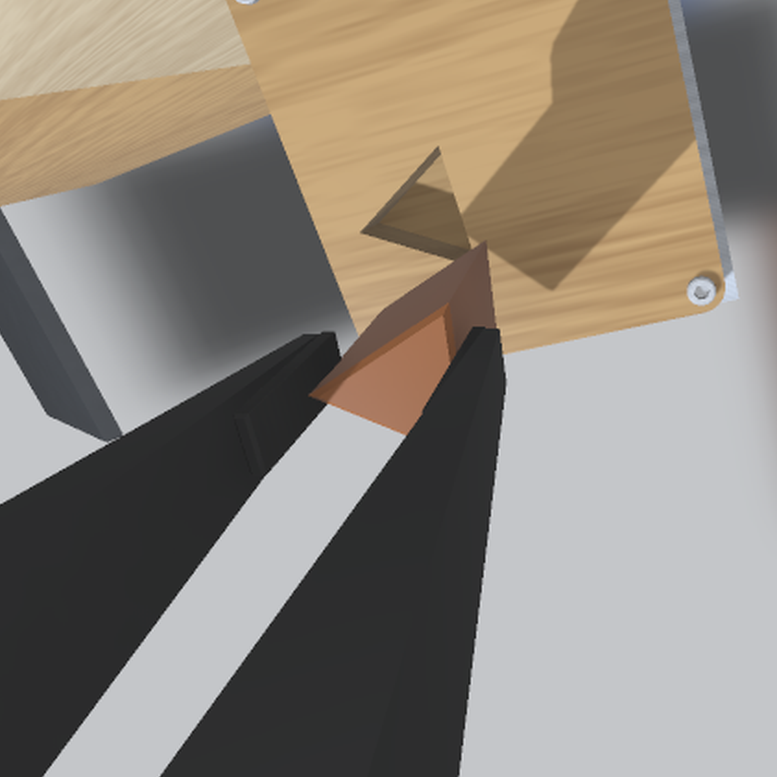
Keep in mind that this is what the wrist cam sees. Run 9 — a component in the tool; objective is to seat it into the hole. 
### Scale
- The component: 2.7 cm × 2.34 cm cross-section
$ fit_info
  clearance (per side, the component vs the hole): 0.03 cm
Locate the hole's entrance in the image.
(425, 216)
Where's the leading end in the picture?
(457, 303)
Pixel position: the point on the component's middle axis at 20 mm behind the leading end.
(439, 334)
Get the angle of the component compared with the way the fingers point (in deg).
6.7
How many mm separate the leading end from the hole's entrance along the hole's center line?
13.2 mm
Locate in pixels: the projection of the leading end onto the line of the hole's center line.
(404, 229)
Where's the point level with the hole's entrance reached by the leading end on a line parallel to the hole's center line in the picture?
(473, 285)
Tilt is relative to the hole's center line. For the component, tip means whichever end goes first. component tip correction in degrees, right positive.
7.1
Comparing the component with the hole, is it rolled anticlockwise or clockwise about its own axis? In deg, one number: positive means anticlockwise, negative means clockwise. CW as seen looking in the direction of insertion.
-11.1
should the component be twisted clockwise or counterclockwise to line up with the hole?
counterclockwise
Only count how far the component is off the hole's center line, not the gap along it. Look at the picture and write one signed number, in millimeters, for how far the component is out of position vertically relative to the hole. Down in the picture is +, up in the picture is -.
+15.8 mm
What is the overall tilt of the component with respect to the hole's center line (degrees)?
7.1
